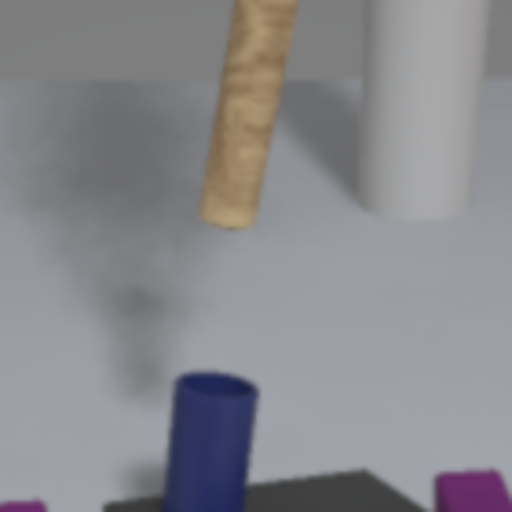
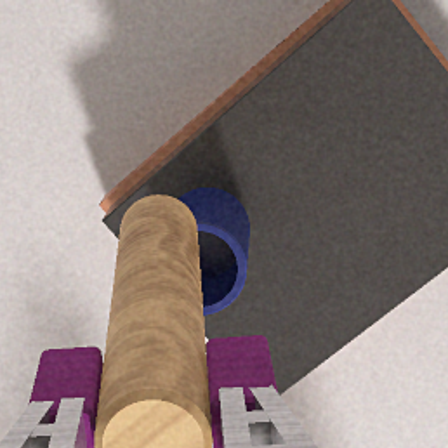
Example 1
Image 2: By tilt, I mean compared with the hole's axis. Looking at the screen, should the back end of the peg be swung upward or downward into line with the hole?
upward

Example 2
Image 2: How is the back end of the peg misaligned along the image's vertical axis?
Tilted down

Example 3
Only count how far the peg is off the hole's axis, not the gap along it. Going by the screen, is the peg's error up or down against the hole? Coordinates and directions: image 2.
The error is up on the screen.

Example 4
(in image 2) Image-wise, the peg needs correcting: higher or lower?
Lower

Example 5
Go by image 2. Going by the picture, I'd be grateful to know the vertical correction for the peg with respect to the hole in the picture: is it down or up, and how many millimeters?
Down, 16.1 mm

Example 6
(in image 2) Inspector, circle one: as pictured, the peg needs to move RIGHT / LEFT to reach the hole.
Right

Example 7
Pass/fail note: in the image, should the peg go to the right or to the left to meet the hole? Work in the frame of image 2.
To the right

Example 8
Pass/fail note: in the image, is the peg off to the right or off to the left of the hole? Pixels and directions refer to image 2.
Off to the left

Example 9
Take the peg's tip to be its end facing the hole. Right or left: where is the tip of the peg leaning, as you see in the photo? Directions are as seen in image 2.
left

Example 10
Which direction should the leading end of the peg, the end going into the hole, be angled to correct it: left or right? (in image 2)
right

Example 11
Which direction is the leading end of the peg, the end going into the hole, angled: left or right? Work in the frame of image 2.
left
